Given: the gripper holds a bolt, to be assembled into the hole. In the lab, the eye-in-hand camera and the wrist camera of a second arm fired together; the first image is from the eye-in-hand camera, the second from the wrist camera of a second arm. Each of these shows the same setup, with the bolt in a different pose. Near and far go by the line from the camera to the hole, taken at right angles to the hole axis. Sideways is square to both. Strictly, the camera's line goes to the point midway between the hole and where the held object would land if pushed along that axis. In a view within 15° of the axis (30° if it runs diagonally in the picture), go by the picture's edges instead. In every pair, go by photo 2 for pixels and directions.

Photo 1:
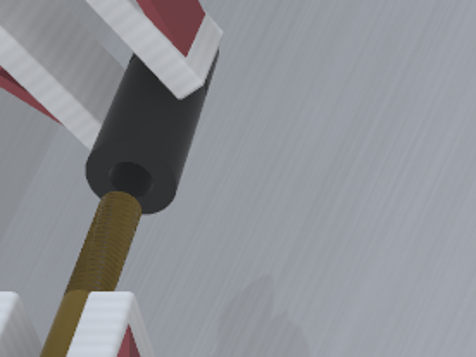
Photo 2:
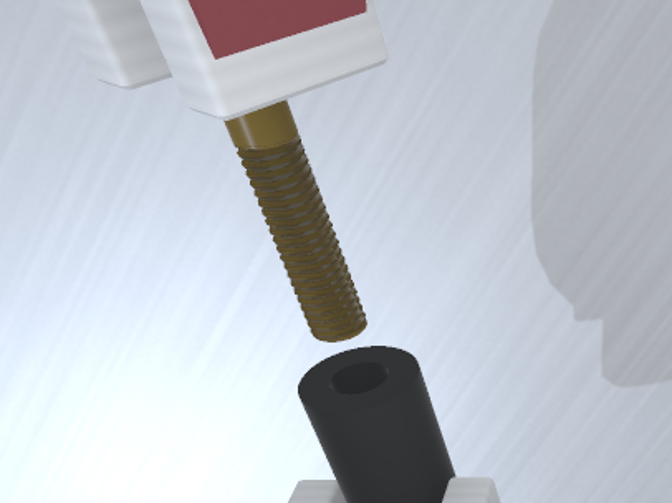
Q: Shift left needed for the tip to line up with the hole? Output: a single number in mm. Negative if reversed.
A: 0.0

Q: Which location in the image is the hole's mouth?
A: (359, 377)

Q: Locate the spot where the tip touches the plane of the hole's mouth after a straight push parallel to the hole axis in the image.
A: (359, 377)

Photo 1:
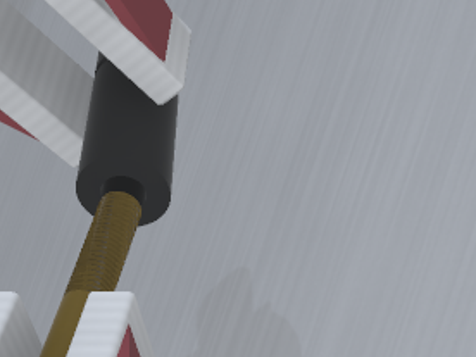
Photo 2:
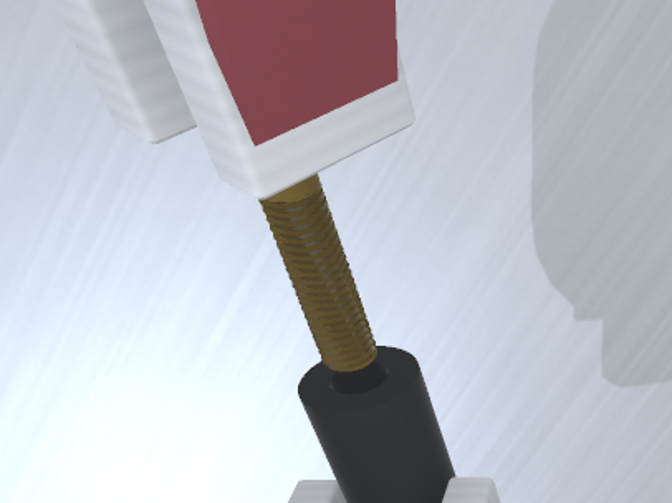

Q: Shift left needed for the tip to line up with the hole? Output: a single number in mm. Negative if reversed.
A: 0.0

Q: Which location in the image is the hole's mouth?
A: (359, 377)

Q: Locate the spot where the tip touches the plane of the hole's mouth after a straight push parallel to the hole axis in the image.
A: (359, 378)

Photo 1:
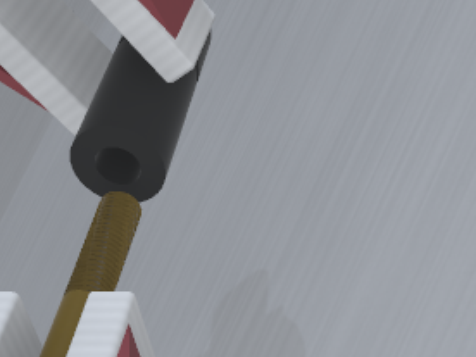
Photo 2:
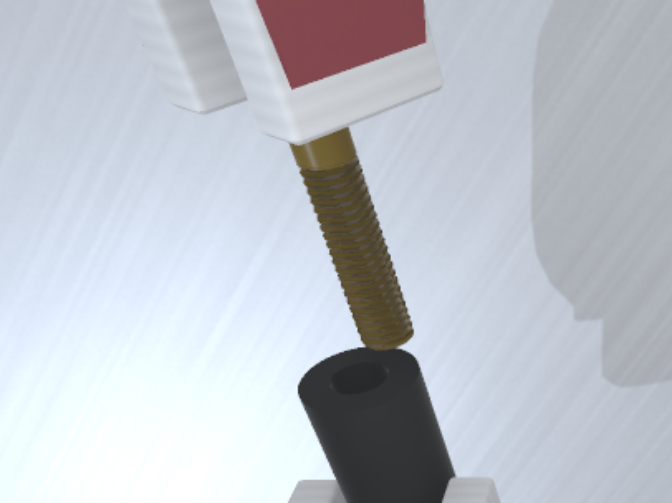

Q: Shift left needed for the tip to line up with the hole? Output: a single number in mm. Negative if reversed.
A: 4.5

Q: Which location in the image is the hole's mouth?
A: (359, 377)

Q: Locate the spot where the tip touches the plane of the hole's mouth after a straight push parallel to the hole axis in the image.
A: (395, 357)

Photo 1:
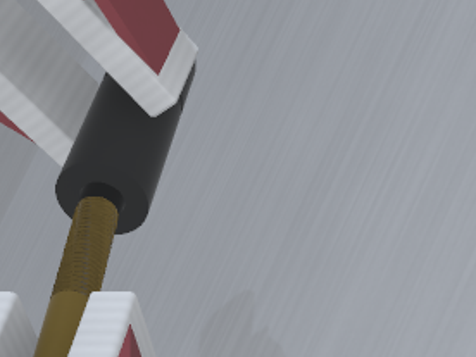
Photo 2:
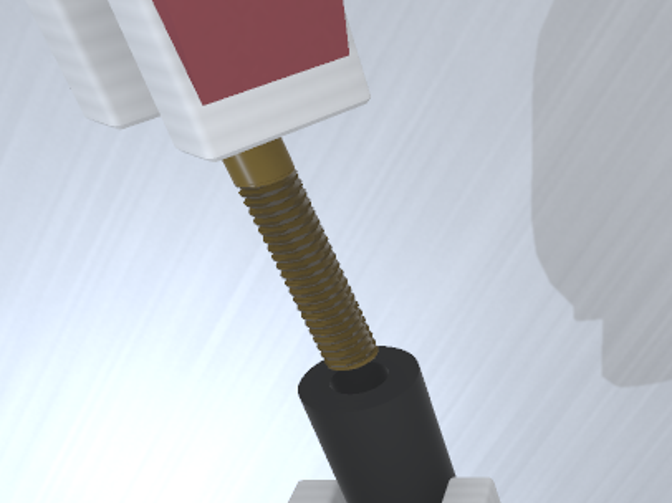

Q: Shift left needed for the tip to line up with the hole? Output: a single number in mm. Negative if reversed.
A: 0.2

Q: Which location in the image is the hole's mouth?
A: (359, 377)

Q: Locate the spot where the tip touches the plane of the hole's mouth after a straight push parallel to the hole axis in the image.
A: (360, 377)
